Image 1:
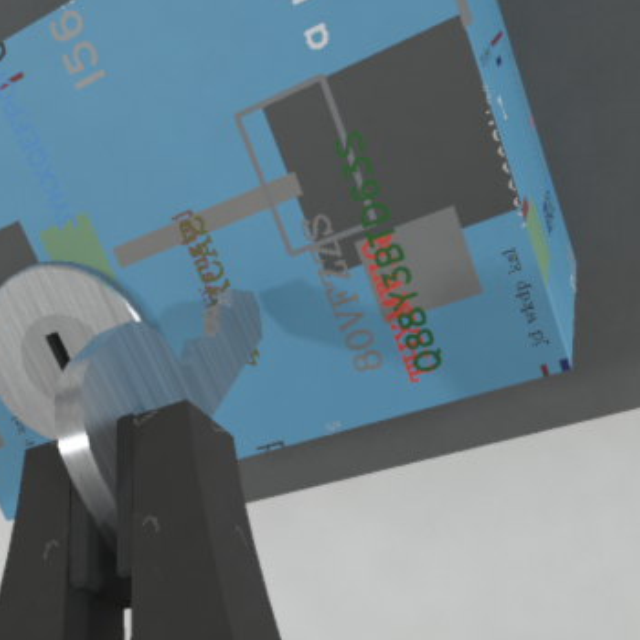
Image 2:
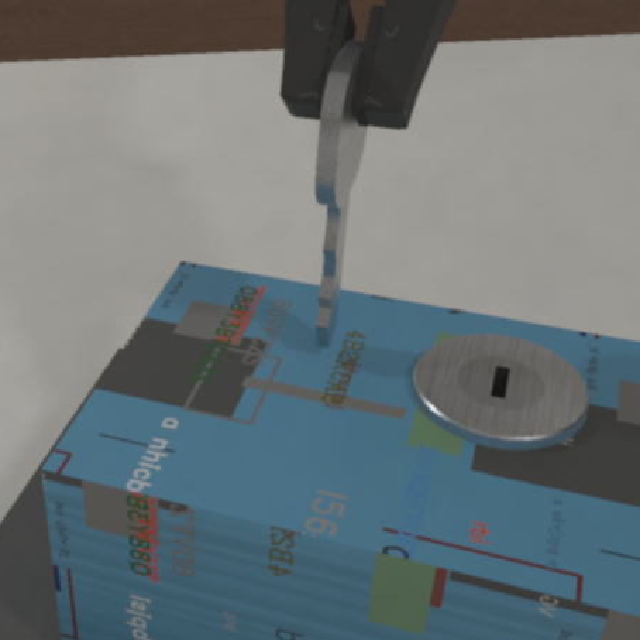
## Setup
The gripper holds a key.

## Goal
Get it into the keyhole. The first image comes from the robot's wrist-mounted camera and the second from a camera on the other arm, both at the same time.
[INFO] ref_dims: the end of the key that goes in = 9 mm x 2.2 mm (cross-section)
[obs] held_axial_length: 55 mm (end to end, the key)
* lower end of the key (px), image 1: (248, 302)
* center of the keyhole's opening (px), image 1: (63, 360)
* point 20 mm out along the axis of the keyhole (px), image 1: (3, 410)
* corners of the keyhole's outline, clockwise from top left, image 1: (44, 335), (57, 330), (83, 384), (70, 388)
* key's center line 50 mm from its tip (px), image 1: (122, 481)
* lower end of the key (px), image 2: (324, 343)
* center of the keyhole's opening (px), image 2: (500, 382)
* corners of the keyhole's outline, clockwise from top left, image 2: (496, 365), (510, 368), (505, 399), (490, 396)
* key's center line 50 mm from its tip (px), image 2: (349, 81)
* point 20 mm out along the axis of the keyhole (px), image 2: (520, 286)
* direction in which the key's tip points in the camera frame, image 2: [0.00, 0.84, 0.54]
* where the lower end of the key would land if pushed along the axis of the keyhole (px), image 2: (324, 344)
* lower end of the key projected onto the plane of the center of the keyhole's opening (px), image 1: (249, 301)
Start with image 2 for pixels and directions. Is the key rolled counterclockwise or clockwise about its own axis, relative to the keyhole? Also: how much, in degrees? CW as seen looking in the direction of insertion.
clockwise, 0.4 degrees
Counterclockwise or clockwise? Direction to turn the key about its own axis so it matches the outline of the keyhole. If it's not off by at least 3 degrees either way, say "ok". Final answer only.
ok
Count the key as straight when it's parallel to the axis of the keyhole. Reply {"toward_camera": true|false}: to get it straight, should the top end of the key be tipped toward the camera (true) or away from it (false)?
{"toward_camera": true}
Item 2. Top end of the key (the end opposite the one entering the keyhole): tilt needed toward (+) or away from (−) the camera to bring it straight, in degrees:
3.4°
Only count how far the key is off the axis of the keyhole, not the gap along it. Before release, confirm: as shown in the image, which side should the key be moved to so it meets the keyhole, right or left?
Right
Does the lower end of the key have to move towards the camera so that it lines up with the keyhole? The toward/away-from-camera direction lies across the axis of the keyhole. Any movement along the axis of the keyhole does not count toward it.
yes
